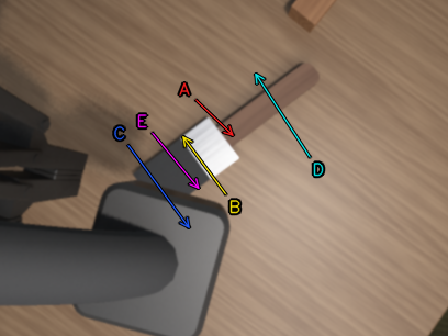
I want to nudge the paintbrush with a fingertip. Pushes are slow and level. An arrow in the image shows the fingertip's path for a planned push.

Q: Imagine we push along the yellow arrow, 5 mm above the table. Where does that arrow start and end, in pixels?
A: From (225, 194) to (183, 137)

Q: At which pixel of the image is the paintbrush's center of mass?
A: (220, 140)

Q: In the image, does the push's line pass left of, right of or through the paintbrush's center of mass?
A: Left of it

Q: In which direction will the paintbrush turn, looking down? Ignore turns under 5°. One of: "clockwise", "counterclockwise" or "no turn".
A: clockwise
